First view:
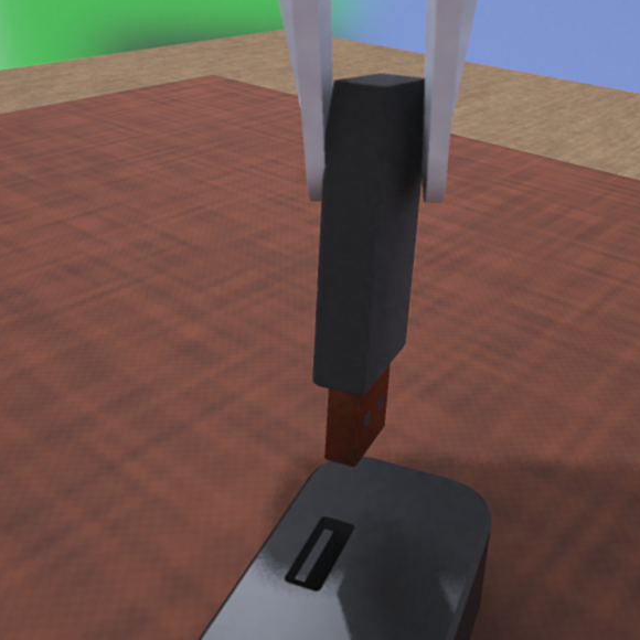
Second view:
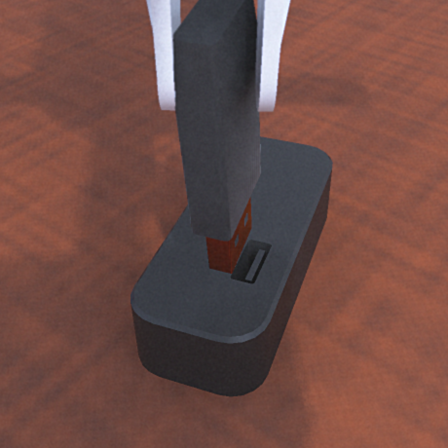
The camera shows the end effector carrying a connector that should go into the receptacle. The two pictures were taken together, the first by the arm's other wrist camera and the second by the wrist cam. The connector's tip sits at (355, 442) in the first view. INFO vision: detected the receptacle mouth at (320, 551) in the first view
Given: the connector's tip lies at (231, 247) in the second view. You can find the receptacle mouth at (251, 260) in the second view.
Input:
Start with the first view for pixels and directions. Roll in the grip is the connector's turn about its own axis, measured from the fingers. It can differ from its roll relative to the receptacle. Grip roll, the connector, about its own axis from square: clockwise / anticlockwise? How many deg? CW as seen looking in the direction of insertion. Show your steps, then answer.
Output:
Across its leading end, its midline runs from (340, 438) to (371, 446)
Square in the fingers, that would run from (339, 441) to (372, 443)
So it's rolled about 19° clockwise
=> clockwise, 19 degrees

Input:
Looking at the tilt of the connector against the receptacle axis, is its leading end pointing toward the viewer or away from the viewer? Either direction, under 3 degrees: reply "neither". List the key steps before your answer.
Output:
If it were straight, the connector would be seen about 51° from end-on
It's seen about 58° from end-on
Its back end leans 58 - 51 = 7° away from the viewer, so its leading end points toward the viewer
=> toward

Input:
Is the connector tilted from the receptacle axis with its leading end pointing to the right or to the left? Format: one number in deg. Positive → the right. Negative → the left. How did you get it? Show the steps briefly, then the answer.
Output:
Leading end at (355, 442)
30 mm back along its center line: (371, 234)
If it were straight, that would be at (360, 244)
The difference has a component of 11.5 px to the right
At about 8.19 px/mm, that's 11.5 / 8.19 = 1.4 mm
Its back end leans asin(1.4 / 30) = 3° that way, so its leading end points to the left
=> -3

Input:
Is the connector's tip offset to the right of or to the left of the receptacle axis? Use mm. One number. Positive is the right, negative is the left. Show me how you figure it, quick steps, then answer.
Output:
Leading end at (355, 442), receptacle at (320, 551)
Gap along the axis ≈ 11.8 mm
Pushed straight in, it lands at (354, 506)
Its miss has a component of 32.7 px to the right
Scale that way ≈ 7.12 px/mm
Offset = 32.7 / 7.12 = 4.6 mm
=> 4.6

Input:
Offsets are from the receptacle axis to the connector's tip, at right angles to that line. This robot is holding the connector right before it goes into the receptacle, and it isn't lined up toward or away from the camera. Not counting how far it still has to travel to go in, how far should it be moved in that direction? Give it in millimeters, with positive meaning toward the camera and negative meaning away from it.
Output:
+8.6 mm

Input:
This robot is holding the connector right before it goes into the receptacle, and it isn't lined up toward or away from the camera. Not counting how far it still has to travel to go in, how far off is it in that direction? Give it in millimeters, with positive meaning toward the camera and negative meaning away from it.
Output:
-8.6 mm

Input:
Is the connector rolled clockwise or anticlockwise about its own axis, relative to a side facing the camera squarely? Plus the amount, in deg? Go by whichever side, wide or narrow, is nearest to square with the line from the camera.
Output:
clockwise, 19 degrees

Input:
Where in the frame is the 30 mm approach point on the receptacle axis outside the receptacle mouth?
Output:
(320, 366)

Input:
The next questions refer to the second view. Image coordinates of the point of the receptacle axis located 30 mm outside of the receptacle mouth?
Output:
(253, 139)

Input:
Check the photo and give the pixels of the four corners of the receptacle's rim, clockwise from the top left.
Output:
(249, 239), (272, 244), (253, 284), (229, 278)

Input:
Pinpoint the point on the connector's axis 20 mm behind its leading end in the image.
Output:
(225, 169)

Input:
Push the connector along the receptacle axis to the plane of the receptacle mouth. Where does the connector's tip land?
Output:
(231, 291)

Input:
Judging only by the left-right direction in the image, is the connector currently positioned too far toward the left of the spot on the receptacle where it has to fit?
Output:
Yes
